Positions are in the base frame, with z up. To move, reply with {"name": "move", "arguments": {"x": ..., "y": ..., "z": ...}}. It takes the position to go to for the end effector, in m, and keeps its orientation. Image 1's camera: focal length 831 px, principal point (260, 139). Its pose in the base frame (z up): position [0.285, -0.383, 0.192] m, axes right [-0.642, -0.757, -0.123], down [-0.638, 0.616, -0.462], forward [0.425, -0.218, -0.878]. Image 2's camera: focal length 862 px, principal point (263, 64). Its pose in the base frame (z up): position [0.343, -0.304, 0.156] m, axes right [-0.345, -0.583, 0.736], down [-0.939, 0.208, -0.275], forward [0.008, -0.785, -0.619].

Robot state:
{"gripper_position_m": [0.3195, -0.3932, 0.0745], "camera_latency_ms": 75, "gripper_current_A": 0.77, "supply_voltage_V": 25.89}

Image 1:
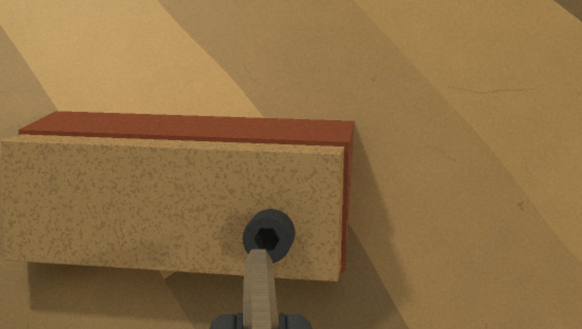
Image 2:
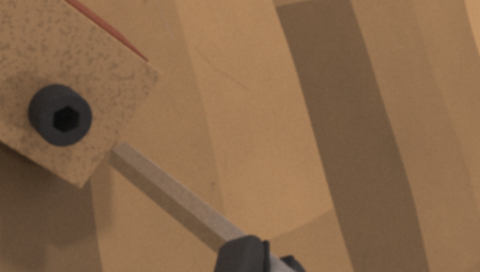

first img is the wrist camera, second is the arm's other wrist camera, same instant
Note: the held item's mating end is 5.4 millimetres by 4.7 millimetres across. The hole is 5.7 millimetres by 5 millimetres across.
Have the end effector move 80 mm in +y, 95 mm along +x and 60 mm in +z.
{"name": "move", "arguments": {"x": 0.4145, "y": -0.3132, "z": 0.1345}}
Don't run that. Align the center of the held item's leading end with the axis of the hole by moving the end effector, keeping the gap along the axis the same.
{"name": "move", "arguments": {"x": 0.3200, "y": -0.3909, "z": 0.0736}}
